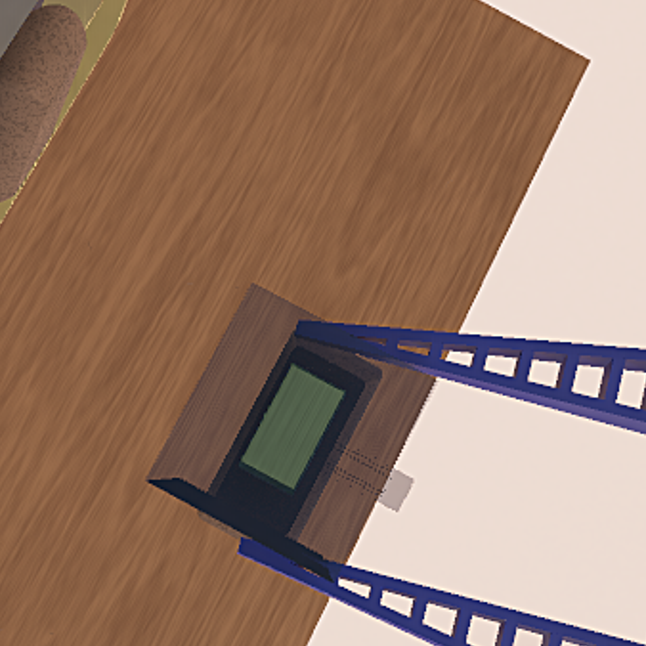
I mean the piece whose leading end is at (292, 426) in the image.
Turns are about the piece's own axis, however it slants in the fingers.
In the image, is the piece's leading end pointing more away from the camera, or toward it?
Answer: Toward
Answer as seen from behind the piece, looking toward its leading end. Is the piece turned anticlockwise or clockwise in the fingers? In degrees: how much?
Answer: Anticlockwise, 13 degrees
